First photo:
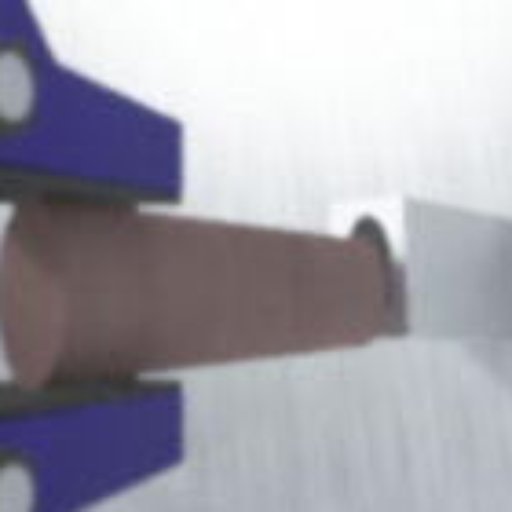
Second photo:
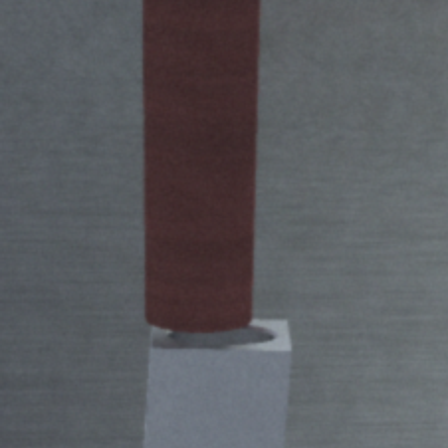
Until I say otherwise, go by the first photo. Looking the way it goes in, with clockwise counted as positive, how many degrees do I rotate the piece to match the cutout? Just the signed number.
-5
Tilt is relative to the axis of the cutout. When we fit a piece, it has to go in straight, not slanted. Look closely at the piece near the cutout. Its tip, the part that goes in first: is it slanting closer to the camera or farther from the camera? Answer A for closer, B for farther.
B
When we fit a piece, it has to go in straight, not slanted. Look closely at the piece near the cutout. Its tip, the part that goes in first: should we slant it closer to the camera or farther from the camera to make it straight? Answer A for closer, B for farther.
A
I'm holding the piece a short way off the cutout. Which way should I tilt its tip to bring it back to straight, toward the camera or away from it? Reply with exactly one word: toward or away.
toward
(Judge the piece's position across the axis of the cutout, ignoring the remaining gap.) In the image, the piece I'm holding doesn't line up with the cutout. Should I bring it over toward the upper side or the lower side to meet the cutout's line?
upper
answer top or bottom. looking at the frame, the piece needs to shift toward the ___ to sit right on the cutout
top
